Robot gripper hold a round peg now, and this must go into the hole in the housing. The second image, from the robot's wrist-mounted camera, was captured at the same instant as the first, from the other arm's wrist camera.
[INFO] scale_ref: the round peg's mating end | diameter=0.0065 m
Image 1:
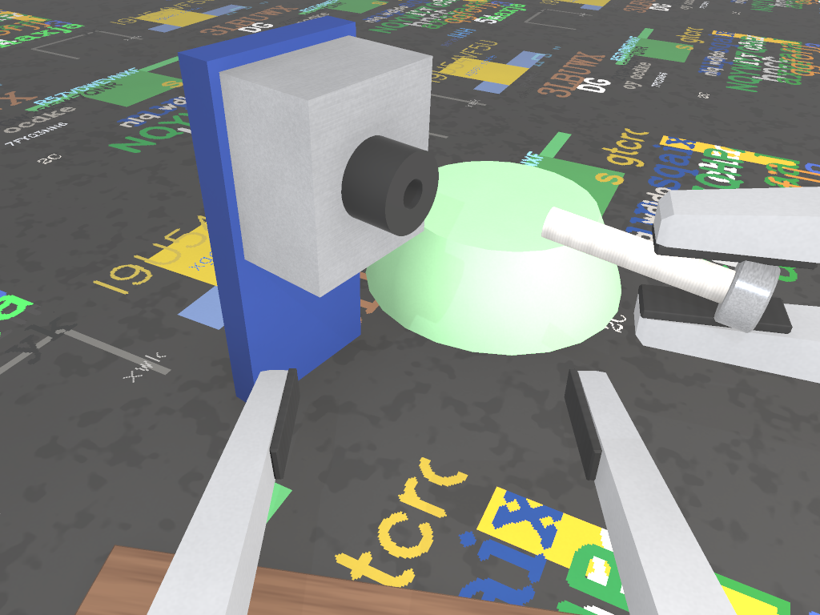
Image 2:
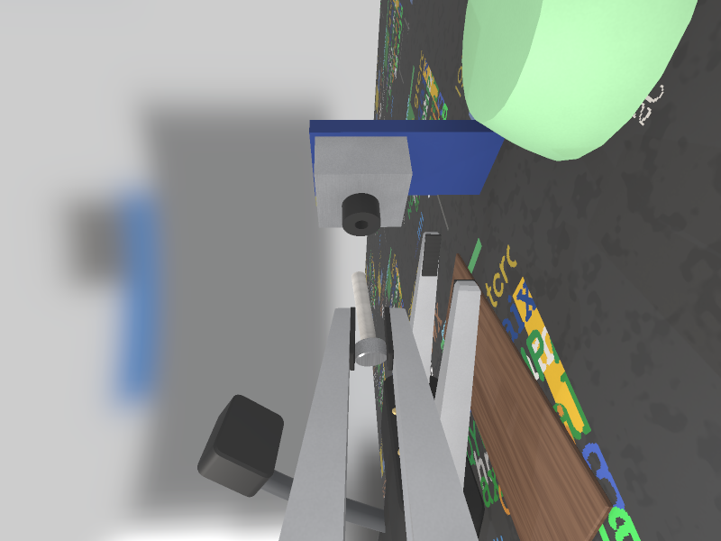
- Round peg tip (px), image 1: [548, 222]
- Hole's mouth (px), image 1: [413, 194]
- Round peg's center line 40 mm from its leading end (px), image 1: [752, 296]
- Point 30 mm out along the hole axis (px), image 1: [530, 238]
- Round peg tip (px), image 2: [358, 275]
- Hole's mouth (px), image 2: [361, 224]
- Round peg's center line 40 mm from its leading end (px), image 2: [370, 354]
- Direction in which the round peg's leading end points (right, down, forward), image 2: [-0.13, -0.78, 0.61]
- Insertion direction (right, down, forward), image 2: [-0.04, -0.86, 0.51]
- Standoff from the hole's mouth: 0.0319 m
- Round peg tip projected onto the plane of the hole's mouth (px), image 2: [355, 221]
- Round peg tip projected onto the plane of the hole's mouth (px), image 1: [421, 177]
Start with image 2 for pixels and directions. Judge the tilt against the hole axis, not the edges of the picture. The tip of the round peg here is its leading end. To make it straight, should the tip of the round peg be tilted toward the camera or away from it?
The tip should be tilted 7° toward the camera.
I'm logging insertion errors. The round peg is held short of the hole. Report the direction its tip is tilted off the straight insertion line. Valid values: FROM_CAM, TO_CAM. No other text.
FROM_CAM
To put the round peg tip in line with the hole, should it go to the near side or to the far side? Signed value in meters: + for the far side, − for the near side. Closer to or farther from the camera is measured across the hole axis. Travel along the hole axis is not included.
+0.0031
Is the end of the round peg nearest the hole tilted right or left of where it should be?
left
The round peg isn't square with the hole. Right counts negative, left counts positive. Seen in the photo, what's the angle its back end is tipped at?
-5°
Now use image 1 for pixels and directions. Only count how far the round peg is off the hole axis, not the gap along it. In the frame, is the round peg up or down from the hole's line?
It's up from the line in the frame.
